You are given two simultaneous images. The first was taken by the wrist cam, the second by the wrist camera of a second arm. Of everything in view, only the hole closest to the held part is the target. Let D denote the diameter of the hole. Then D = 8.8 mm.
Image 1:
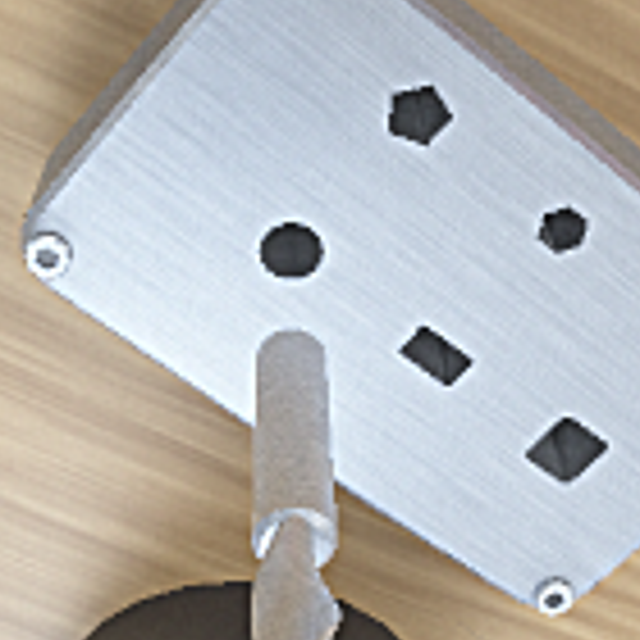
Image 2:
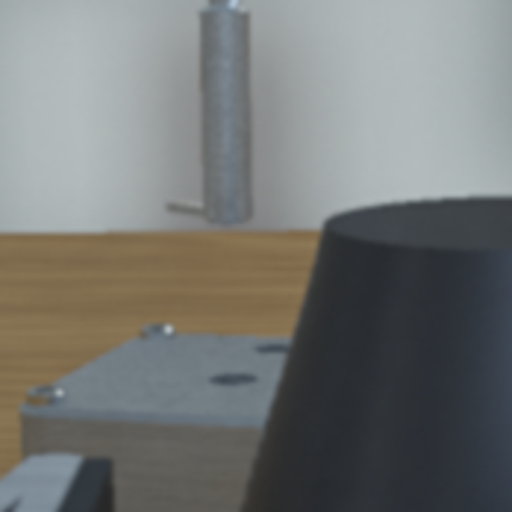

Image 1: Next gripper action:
It's lined up and straight, so slide it straight in.
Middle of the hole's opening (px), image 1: [291, 251]
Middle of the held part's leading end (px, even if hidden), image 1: [291, 355]
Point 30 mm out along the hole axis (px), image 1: [291, 366]
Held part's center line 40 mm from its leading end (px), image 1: [294, 569]
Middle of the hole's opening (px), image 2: [232, 379]
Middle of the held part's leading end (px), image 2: [228, 221]
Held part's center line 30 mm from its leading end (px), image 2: [225, 44]
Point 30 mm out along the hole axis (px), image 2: [228, 207]
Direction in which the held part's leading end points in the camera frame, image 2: [0.00, 0.98, 0.19]
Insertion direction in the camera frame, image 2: [0.01, 0.98, 0.18]
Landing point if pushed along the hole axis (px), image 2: [232, 379]
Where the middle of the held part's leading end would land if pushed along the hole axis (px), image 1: [291, 250]
